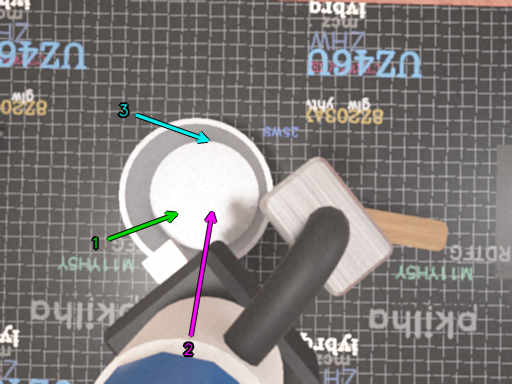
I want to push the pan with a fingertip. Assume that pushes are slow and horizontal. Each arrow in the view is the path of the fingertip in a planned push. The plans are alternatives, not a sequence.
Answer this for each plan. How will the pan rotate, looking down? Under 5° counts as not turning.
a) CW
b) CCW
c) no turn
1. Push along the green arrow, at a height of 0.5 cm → c
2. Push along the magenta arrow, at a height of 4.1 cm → c
